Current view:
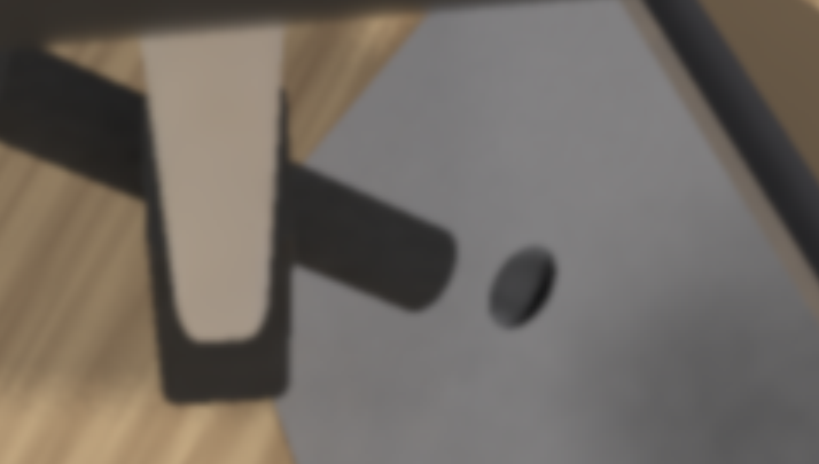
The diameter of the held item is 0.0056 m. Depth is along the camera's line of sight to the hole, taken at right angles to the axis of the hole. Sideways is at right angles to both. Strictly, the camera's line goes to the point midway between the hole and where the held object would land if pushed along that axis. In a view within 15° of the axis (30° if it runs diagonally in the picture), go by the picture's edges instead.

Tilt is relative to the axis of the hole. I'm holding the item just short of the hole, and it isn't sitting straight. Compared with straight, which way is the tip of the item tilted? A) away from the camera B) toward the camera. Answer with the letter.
B
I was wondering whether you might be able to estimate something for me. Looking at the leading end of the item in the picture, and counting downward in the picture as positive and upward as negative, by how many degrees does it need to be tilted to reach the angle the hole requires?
+2.0°
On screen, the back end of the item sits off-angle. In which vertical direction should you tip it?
Up
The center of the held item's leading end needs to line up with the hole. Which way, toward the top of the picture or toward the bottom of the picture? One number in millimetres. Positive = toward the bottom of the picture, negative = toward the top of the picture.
-1.7
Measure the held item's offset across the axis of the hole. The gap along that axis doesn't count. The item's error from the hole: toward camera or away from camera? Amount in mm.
Toward camera, 3.1 mm.
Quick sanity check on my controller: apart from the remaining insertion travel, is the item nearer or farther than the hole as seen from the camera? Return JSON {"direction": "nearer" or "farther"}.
{"direction": "nearer"}
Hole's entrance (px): [521, 287]
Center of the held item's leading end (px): [426, 270]
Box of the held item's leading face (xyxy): [396, 227, 457, 313]
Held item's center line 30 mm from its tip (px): [31, 100]
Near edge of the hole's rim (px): [548, 300]
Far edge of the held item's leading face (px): [404, 259]
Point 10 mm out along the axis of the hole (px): [420, 237]
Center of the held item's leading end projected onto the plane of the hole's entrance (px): [536, 324]
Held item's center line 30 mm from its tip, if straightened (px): [50, 87]
